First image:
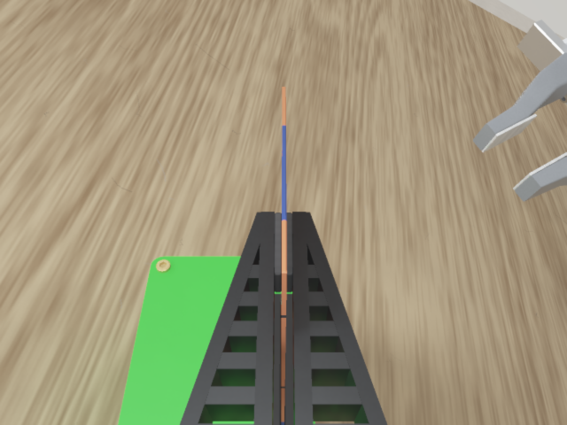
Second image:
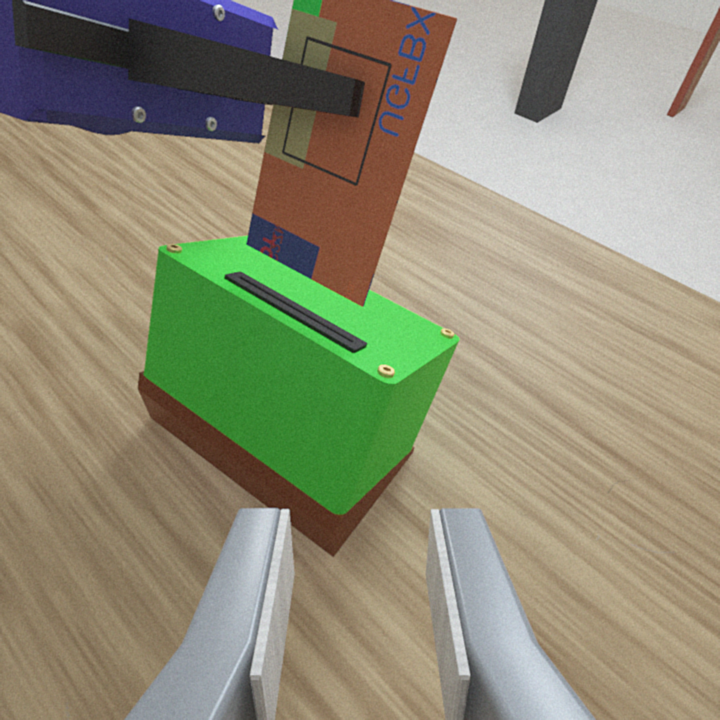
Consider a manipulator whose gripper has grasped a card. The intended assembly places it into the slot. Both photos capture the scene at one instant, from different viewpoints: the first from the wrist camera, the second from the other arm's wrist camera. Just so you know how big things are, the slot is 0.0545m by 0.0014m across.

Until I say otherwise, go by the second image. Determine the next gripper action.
It's lined up and straight, so push it straight in.
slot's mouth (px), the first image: [282, 369]
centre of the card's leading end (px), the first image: [282, 352]
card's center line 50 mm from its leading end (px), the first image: [283, 264]
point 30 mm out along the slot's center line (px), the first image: [282, 327]
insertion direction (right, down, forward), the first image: [0.00, 0.66, 0.75]
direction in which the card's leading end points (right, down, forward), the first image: [0.00, 0.66, 0.75]
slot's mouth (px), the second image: [293, 307]
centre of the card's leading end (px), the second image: [301, 274]
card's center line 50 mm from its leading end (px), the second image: [339, 128]
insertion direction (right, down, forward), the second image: [-0.29, 0.84, 0.46]
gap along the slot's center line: 13.3 mm
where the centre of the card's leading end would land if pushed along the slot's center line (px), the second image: [293, 307]
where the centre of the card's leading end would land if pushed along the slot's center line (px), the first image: [282, 369]
